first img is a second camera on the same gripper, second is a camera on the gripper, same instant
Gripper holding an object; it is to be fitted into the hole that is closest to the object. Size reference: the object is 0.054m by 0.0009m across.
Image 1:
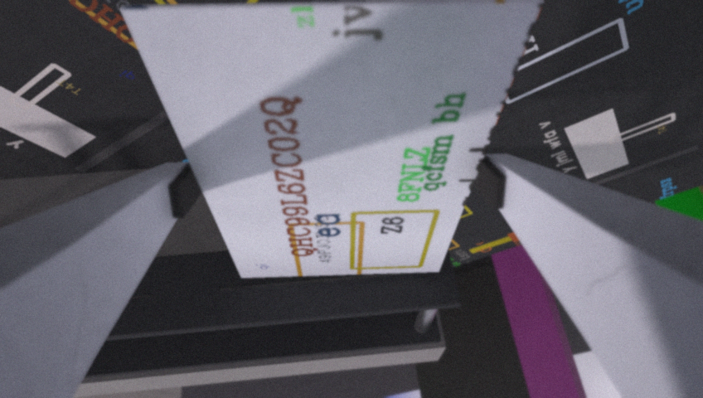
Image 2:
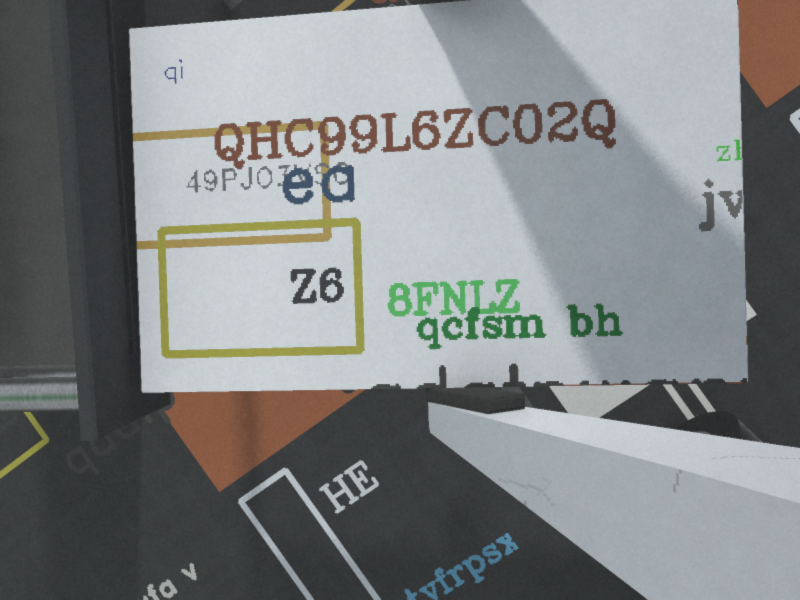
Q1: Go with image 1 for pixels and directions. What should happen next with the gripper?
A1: Roll the object 4° counterclockwise, as seen from its back end. Shift the object 6 mm left. Then guide it straight in.
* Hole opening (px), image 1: (318, 279)
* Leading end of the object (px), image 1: (340, 273)
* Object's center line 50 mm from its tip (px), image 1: (338, 167)
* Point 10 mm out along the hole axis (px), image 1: (317, 264)
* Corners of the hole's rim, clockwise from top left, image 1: (221, 285), (414, 267), (415, 273), (220, 290)
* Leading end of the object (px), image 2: (136, 211)
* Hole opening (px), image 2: (119, 171)
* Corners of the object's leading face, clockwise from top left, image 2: (128, 38), (131, 40), (143, 382), (140, 383)
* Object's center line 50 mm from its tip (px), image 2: (472, 194)
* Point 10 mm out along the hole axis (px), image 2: (184, 167)
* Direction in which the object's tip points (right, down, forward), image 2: [-0.99, 0.03, 0.12]
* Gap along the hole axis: 2 mm
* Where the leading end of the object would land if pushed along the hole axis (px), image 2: (123, 212)
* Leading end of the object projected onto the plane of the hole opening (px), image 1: (340, 276)
